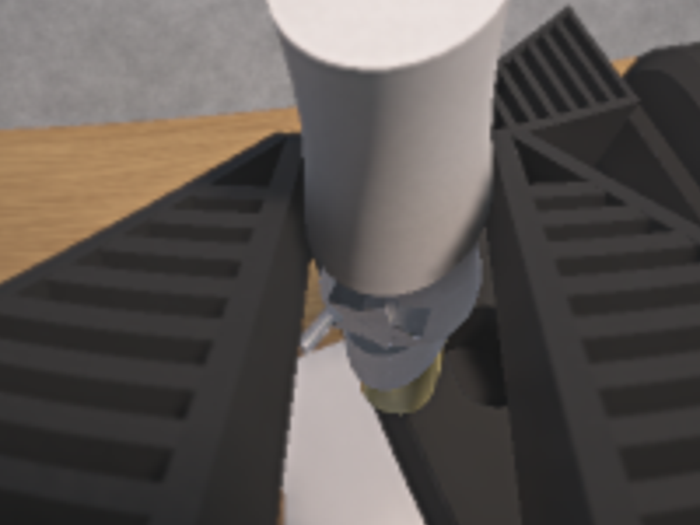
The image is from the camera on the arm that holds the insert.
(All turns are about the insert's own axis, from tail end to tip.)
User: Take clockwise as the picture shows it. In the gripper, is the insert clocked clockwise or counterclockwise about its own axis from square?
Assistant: Clockwise
